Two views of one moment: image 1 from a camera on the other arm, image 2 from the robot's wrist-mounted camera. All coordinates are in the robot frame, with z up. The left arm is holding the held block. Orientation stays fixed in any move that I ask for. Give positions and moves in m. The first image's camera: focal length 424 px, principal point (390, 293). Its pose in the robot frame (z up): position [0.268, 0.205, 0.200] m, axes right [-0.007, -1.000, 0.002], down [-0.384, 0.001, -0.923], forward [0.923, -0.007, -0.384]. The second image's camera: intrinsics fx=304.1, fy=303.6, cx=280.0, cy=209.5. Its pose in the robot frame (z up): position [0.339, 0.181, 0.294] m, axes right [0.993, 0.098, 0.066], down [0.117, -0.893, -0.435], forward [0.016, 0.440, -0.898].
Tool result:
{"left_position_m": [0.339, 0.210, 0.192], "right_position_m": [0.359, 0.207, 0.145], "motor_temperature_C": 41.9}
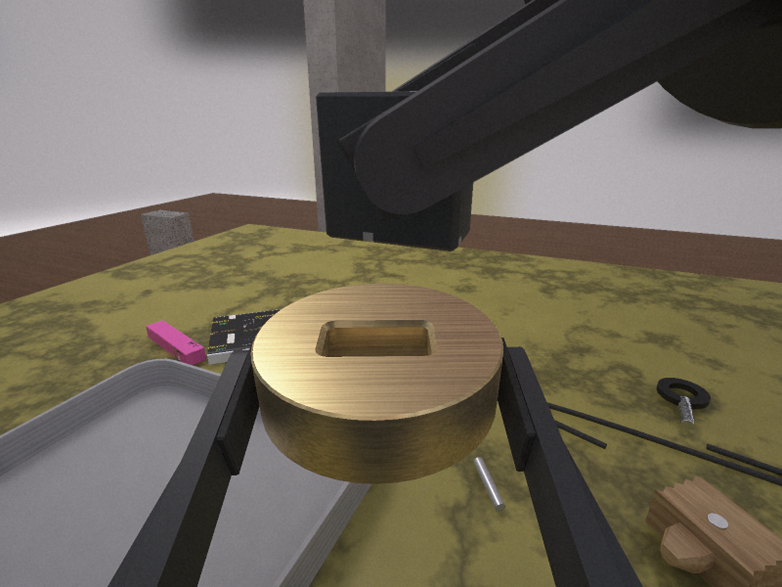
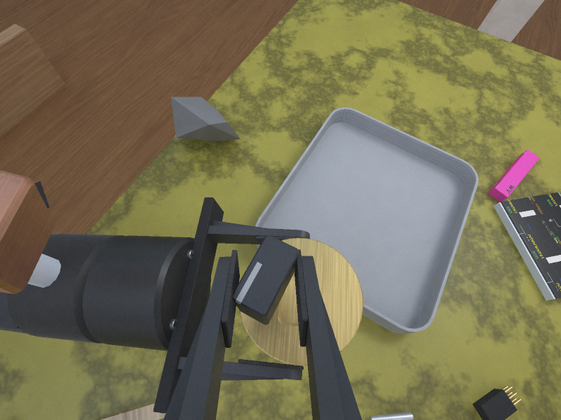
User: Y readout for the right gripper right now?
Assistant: 0.207
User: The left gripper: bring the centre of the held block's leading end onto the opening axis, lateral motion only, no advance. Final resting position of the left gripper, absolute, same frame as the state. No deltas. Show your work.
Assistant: Now at [0.339, 0.210, 0.192]
Move by [0.012, 0.005, 0.001]
x: 0.339 + 0.012 = 0.351
y: 0.210 + 0.005 = 0.215
z: 0.192 + 0.001 = 0.193
Answer: [0.351, 0.215, 0.193]
